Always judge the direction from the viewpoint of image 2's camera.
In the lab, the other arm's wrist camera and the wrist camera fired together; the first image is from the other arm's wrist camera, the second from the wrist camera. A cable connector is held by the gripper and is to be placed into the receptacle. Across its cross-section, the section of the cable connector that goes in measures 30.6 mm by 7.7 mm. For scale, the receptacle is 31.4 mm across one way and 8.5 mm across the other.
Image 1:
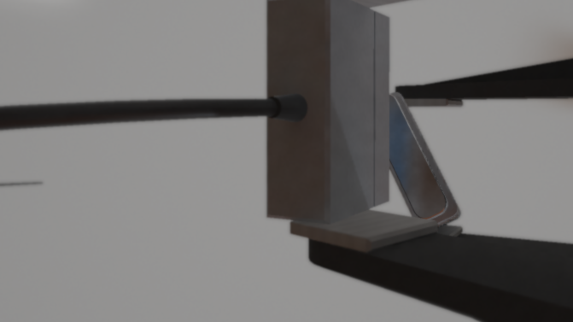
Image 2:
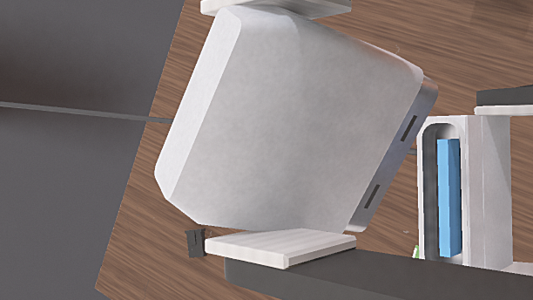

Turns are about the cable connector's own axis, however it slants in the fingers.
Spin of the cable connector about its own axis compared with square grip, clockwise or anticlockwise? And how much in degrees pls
Clockwise, 28°
